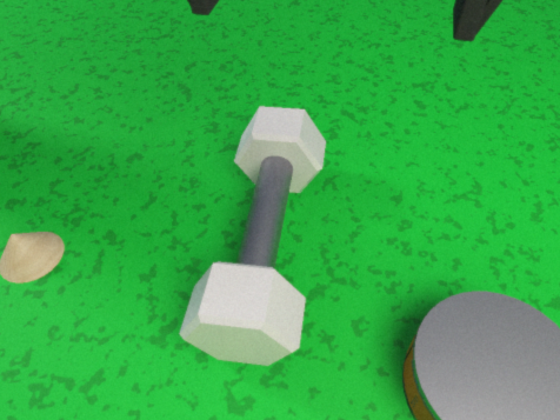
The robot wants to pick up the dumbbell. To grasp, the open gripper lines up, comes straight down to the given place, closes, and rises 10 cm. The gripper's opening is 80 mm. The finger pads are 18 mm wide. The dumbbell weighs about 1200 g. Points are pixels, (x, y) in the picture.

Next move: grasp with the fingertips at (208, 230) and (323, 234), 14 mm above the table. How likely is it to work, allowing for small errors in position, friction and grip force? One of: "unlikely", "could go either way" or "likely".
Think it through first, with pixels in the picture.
Way in: clear.
The fingers overlap it by 26 mm from their tips.
Width at the pads: 25 mm
Once gripped, the pads press on it about 5° from head-on.
Weight: about 1200 g
Center of mass: (265, 221), 1 mm horizontally from the middle of where it's gripped
The pads can hold that.
Answer: likely
